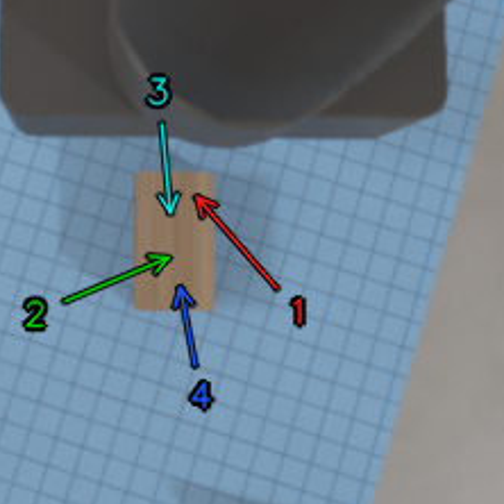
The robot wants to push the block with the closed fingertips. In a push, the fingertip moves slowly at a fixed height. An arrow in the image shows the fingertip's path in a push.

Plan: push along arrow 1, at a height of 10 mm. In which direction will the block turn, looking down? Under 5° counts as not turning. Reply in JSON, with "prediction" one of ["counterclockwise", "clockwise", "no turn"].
{"prediction": "counterclockwise"}
